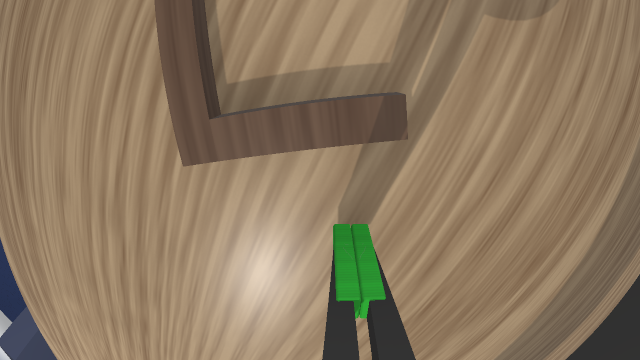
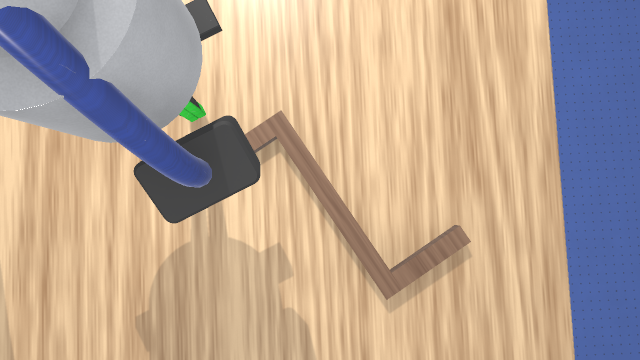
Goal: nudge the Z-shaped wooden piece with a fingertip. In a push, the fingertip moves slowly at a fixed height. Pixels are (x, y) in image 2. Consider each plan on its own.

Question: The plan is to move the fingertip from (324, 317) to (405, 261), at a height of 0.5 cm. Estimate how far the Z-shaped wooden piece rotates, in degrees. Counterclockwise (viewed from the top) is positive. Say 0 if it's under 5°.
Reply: 16

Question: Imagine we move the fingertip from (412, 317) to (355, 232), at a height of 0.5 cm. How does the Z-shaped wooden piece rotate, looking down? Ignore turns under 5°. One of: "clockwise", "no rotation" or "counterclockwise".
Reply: no rotation

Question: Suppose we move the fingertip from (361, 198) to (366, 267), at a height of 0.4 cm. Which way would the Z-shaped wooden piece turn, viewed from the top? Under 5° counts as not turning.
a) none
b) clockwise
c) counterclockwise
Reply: b

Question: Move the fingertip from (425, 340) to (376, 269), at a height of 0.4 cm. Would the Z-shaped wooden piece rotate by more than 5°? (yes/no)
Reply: no

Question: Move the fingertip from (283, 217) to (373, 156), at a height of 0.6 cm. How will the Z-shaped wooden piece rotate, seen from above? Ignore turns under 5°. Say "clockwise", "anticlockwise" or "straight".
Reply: clockwise

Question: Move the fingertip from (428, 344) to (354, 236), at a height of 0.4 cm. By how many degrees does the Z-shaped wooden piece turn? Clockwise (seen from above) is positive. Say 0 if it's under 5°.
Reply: 0

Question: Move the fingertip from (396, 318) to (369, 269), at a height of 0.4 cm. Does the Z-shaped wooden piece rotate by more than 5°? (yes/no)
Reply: no

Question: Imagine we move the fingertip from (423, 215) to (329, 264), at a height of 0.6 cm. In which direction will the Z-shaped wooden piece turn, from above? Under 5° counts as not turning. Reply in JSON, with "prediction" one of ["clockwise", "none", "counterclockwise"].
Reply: {"prediction": "clockwise"}

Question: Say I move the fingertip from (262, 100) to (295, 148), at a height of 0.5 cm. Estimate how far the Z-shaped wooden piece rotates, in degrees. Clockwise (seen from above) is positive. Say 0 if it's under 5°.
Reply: 0

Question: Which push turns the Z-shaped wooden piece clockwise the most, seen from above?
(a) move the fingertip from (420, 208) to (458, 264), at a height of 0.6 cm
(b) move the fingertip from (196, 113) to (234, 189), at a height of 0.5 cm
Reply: (a)
